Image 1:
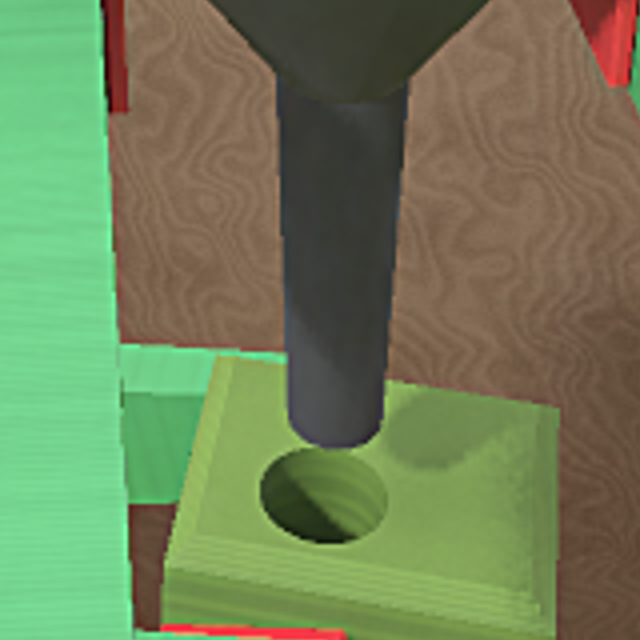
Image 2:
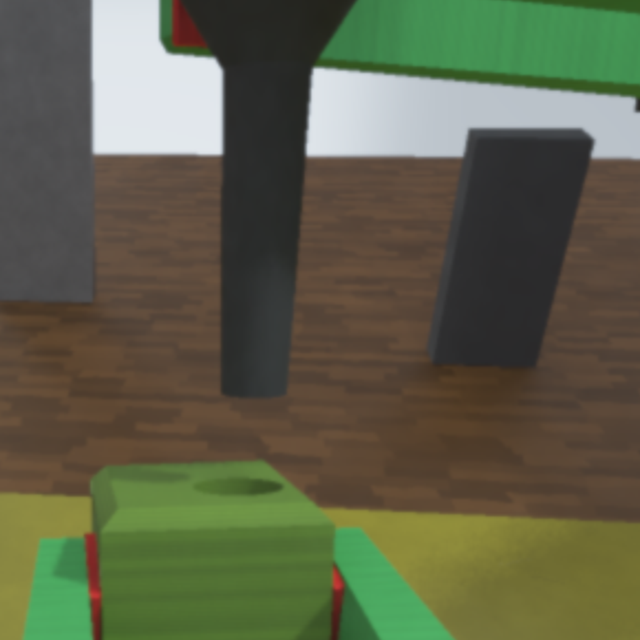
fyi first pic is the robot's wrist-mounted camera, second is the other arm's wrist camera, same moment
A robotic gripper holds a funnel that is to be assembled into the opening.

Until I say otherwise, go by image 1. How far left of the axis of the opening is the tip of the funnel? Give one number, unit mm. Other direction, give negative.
0

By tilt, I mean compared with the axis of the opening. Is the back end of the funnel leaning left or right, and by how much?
Left, 3°

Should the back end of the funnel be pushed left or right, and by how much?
Right, 3°

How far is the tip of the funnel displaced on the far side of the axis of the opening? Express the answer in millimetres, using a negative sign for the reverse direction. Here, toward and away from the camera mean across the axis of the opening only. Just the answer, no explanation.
-2

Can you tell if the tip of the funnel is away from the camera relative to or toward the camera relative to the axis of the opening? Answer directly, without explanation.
toward

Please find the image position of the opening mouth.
[323, 494]

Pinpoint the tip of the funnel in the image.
[334, 415]

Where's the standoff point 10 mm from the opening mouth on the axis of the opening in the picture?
[330, 416]

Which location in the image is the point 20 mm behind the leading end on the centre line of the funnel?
[338, 241]

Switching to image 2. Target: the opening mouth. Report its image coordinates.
[237, 486]

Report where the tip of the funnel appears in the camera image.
[253, 393]

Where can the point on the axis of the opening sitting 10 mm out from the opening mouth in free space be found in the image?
[239, 411]

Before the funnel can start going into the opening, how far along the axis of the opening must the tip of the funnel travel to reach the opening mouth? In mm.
12 mm

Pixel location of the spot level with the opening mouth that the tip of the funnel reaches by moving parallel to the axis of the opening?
[252, 485]

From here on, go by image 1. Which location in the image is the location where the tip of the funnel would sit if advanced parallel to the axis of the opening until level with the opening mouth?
[326, 511]
